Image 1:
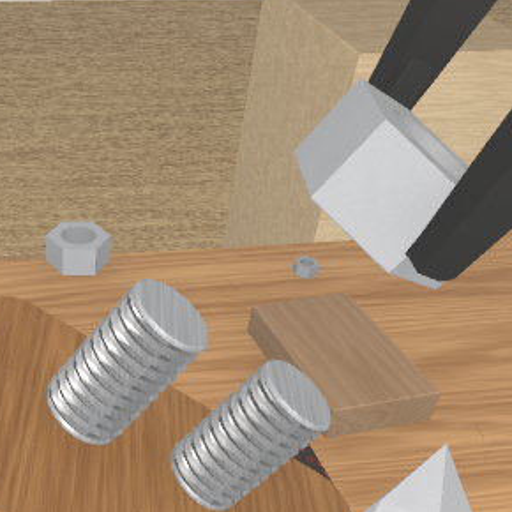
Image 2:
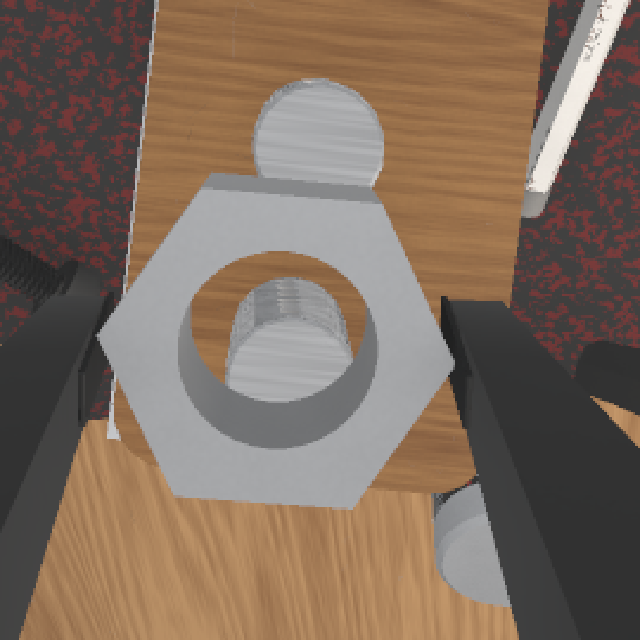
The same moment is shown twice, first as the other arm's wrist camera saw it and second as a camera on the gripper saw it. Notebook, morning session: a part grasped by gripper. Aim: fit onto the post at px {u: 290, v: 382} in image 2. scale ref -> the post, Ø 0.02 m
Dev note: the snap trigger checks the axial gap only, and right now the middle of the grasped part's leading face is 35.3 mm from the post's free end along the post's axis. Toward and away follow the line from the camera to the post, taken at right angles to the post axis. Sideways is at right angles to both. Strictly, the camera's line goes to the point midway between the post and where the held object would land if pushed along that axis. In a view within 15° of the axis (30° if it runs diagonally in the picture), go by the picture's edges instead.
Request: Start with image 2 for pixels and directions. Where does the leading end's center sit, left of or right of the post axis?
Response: left
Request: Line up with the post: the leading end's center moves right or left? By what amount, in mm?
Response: right, 1.5 mm
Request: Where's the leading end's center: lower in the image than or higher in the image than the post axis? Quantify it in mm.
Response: higher, 17.6 mm
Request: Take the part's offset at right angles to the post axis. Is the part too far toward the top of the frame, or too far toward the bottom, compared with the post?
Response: Too far toward the top
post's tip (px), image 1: (173, 312)
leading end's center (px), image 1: (363, 220)
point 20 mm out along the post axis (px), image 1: (240, 240)
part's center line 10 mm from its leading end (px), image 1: (405, 180)
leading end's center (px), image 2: (278, 315)
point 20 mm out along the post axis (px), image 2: (291, 423)
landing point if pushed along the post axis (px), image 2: (279, 263)
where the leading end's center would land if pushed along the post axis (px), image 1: (237, 343)
